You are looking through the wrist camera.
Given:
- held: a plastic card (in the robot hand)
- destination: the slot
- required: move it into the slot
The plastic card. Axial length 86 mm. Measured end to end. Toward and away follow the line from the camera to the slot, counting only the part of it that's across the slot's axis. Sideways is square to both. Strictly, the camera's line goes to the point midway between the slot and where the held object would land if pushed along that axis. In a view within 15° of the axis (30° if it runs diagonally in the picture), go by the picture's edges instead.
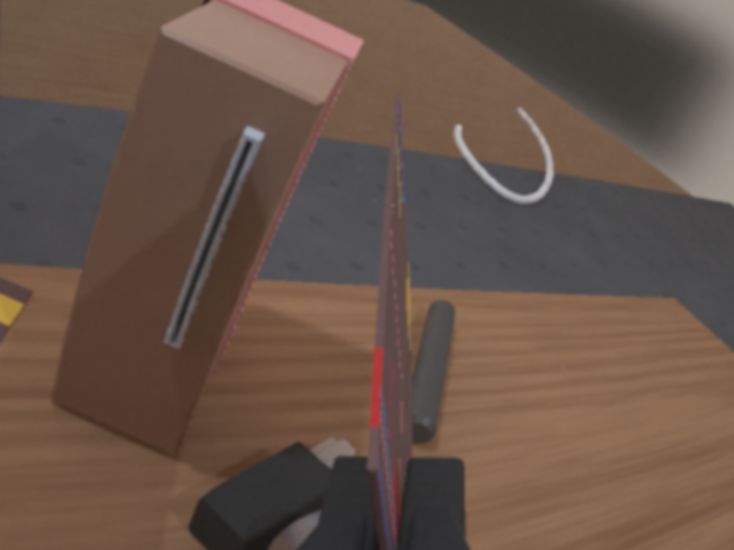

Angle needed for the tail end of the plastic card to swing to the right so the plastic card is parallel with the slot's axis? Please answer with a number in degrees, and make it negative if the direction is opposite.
-4
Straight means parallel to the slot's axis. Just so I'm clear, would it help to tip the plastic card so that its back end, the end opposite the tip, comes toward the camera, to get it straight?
Yes
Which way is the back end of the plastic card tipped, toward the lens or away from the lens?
Away from the lens
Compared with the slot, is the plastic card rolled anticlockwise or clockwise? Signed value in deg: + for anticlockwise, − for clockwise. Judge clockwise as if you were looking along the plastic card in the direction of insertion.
+28
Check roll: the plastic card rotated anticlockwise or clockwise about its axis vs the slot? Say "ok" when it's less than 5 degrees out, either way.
Anticlockwise
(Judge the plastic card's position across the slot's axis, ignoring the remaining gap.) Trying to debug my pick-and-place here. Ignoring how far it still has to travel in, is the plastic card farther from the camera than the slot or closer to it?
Closer
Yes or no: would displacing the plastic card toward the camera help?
No
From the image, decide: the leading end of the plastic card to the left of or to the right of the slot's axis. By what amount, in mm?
Right, 36.0 mm
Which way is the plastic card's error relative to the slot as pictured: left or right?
Right
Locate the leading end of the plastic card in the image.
(403, 225)
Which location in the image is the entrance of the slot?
(206, 249)
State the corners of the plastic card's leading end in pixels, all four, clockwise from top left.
(395, 101), (400, 101), (412, 330), (408, 330)
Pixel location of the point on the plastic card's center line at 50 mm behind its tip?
(398, 406)
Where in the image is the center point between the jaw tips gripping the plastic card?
(401, 499)
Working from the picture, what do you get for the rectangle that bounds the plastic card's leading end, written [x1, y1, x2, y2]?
[395, 101, 412, 330]
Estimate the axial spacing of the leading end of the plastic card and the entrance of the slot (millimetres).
12.8 mm
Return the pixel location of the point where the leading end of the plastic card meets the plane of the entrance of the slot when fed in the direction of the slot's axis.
(406, 200)
